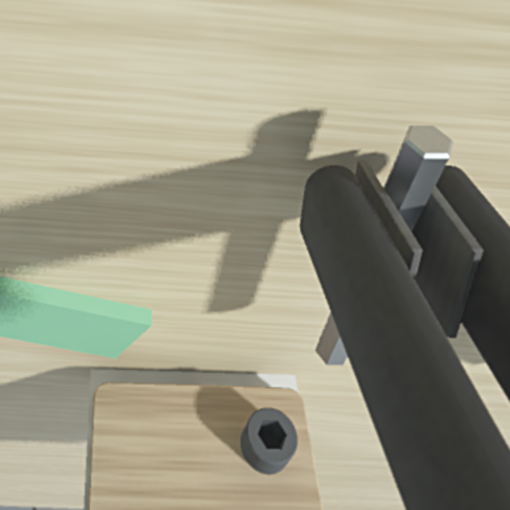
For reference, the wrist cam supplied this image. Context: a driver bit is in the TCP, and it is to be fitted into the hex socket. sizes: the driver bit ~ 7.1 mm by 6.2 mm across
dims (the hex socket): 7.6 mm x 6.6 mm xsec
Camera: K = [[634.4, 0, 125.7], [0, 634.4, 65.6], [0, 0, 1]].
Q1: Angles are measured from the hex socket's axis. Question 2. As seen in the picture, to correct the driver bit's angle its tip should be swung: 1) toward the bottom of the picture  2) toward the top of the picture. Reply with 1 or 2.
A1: 2

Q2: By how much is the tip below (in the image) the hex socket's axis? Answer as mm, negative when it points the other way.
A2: -5.7

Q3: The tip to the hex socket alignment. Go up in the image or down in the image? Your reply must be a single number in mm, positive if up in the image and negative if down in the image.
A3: -5.7

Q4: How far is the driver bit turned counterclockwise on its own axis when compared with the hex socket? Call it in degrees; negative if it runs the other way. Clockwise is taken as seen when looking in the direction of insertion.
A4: 1

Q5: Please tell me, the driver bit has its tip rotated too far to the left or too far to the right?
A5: Too far to the right.

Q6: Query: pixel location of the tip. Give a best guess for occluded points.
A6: (330, 351)

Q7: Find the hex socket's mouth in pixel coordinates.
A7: (272, 434)

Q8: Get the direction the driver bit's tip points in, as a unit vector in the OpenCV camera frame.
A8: [0.01, 0.74, 0.67]

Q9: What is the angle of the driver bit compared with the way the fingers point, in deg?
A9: 73

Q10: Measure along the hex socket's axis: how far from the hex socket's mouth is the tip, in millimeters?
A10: 36.9 mm

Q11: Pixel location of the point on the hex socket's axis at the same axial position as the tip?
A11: (307, 378)

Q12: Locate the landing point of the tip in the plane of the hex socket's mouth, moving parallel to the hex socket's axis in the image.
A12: (292, 410)
